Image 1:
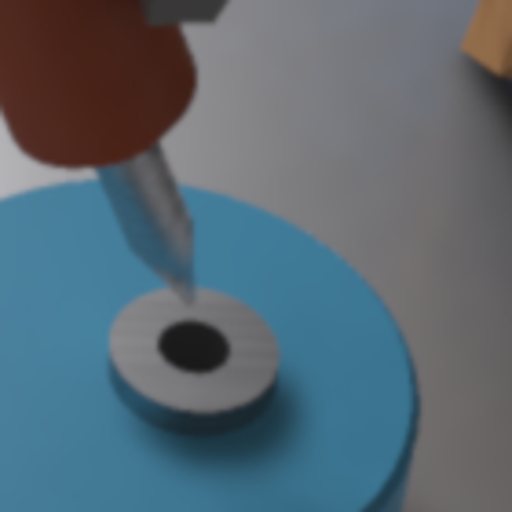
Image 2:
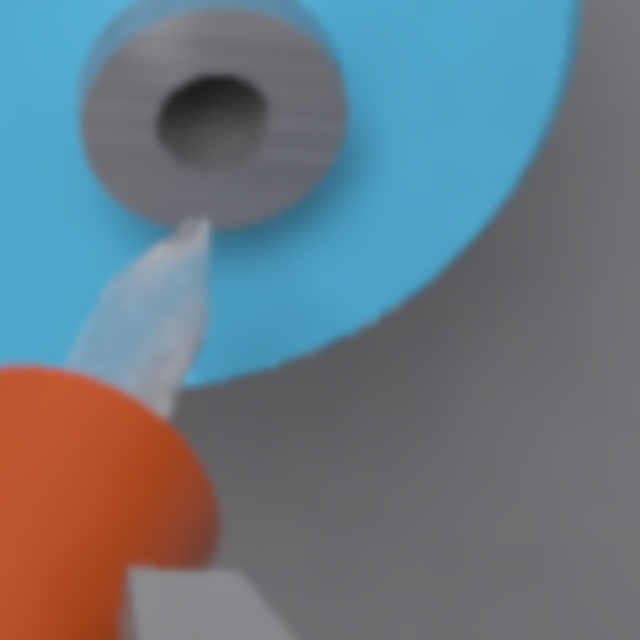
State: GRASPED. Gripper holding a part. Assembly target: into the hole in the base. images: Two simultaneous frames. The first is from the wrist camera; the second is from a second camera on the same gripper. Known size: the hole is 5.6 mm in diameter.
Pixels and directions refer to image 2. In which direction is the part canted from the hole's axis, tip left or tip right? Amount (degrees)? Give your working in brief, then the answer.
Tip at [201, 223]
20 mm back along its center line: [70, 481]
If it were straight, that would be at [243, 502]
The difference has a component of 168.1 px left
At about 24.36 px/mm, that's 168.1 / 24.36 = 6.9 mm
Its rear end leans asin(6.9 / 20) = 20° that way, so its tip points right
Answer: Right, 20 deg
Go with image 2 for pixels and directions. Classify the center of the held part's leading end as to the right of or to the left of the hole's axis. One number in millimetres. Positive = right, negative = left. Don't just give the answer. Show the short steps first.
Tip at [201, 223], hole at [213, 122]
Gap along the axis ≈ 6.4 mm
Pushed straight in, it lands at [190, 148]
Its miss has a component of 27.0 px left
Scale that way ≈ 20.8 px/mm
Offset = 27.0 / 20.8 = 1.3 mm
Answer: -1.3
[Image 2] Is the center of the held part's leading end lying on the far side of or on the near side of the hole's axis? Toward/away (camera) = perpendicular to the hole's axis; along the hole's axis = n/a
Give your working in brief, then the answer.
Image 2: tip at [201, 223], hole at [213, 122]
Image 1: tip at [190, 301], hole at [193, 346]
Let g be the gap along the axis, d the offset away from image 2's camera, and s the offset to the right in image 2
s ≈ -1.3 mm
In image 2 it looks 4.6 mm out along the axis: 0.55 g + 0.83 d + 0.01 s = 4.6
In image 1 it looks 3.3 mm out along the axis: 0.7 g - 0.64 d + 0.32 s = 3.3
Solving: g = 6.5 mm, d = 1.3 mm
Answer: Far side
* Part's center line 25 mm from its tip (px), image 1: [84, 56]
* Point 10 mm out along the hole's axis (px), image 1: [203, 251]
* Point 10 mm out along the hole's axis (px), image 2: [233, 241]
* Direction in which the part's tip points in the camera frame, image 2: [0.40, -0.57, 0.72]
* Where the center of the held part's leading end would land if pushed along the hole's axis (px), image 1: [184, 361]
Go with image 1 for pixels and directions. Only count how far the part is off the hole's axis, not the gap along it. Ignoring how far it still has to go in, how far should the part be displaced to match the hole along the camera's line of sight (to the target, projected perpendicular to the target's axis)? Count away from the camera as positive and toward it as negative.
+1.7 mm
